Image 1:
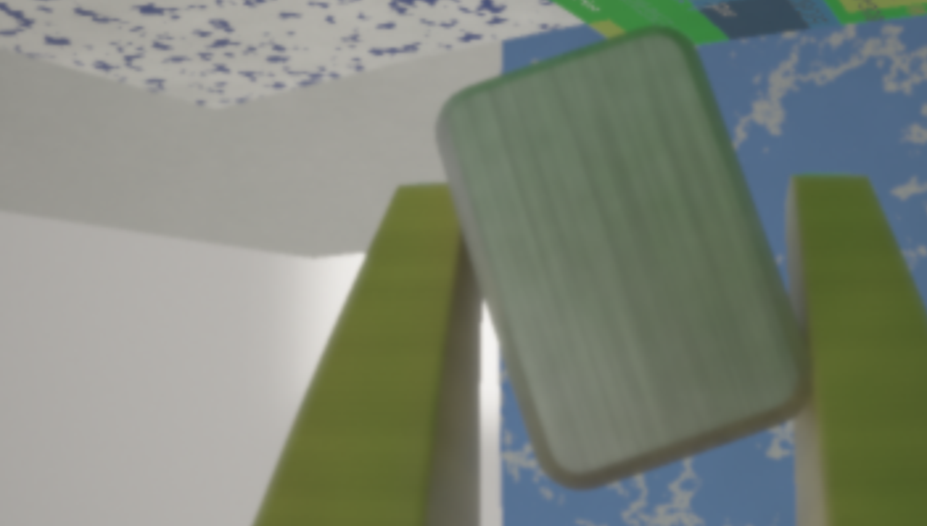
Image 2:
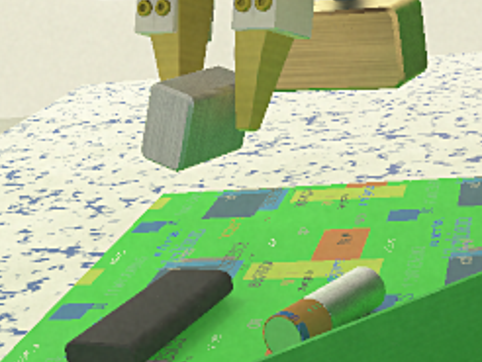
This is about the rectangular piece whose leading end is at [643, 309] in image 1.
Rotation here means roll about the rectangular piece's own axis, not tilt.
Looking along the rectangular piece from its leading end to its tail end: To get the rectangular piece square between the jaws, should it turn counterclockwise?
Yes
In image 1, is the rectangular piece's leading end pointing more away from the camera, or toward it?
Away
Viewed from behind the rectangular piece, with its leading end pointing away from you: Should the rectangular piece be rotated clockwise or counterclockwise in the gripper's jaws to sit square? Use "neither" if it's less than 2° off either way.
Clockwise
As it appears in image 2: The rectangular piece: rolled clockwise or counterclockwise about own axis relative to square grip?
Clockwise
